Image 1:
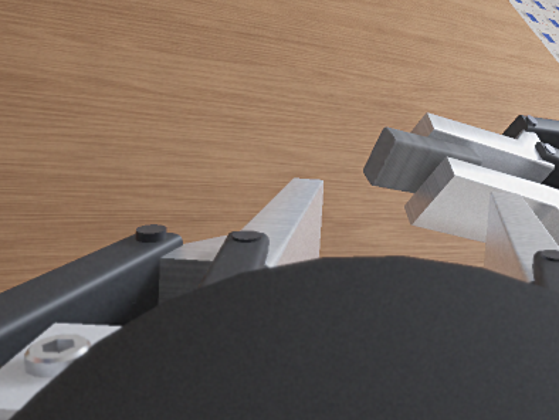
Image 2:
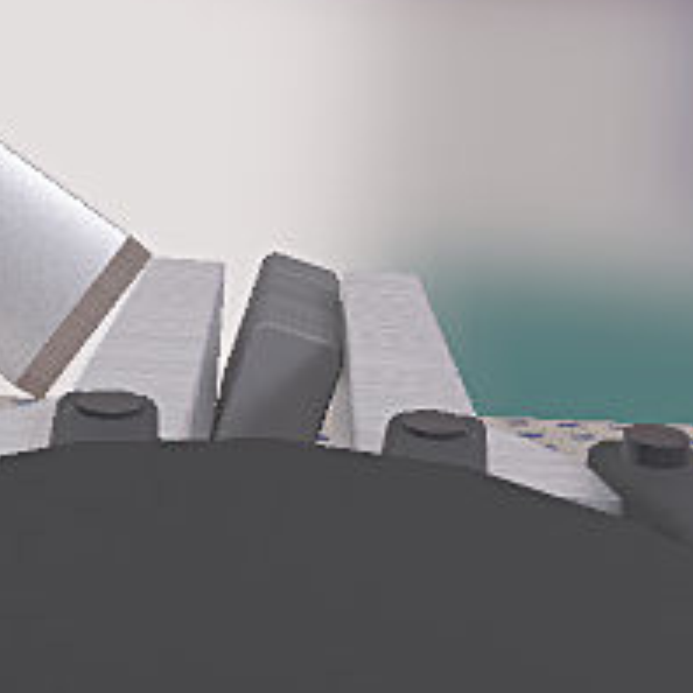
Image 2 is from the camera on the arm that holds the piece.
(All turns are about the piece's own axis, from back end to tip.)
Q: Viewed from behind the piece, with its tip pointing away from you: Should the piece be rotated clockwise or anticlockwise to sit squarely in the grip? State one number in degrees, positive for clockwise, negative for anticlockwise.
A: -15
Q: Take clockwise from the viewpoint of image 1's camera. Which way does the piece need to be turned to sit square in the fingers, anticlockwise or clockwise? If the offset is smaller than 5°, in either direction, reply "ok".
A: clockwise
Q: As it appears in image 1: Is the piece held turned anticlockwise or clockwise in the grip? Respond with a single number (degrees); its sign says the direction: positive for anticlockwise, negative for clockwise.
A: 15
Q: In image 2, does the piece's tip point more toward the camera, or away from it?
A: away
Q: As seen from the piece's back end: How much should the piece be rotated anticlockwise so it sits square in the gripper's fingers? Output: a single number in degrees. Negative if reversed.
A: 15
